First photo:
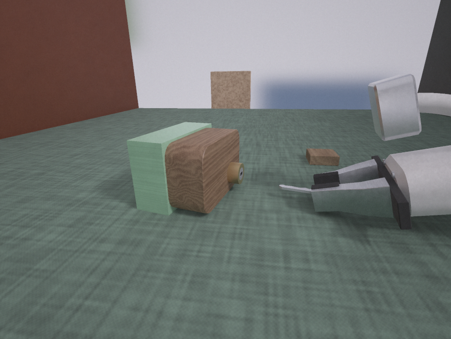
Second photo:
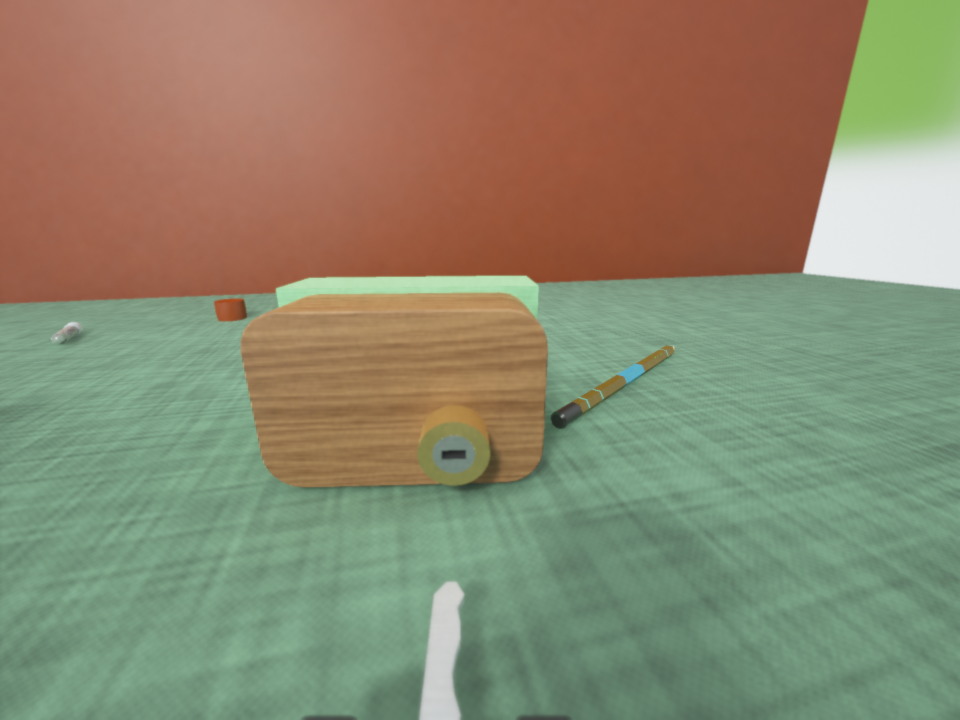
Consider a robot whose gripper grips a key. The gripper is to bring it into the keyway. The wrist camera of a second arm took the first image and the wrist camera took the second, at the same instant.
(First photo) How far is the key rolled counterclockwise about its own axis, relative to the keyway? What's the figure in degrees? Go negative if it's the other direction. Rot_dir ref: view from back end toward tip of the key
-1

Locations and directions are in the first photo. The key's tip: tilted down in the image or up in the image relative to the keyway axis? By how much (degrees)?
Up, 1°

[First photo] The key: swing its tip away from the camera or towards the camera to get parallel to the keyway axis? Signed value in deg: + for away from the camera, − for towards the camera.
-1

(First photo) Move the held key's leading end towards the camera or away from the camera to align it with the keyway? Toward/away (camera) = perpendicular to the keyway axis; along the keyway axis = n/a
Towards
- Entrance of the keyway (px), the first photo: (241, 173)
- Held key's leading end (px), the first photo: (279, 186)
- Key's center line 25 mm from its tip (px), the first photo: (306, 190)
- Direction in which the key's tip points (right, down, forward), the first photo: [-0.93, -0.12, 0.36]
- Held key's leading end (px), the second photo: (451, 586)
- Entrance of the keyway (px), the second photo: (453, 454)
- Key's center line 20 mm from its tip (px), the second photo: (443, 692)
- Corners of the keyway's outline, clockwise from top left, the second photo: (441, 450), (466, 449), (466, 458), (441, 459)
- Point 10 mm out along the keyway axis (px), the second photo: (452, 474)
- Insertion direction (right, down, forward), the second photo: [-0.03, -0.31, 0.95]
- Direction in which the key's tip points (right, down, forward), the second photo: [-0.01, -0.31, 0.95]
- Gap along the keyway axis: 37.6 mm
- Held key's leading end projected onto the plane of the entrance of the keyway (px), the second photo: (455, 478)
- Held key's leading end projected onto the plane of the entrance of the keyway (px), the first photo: (241, 181)
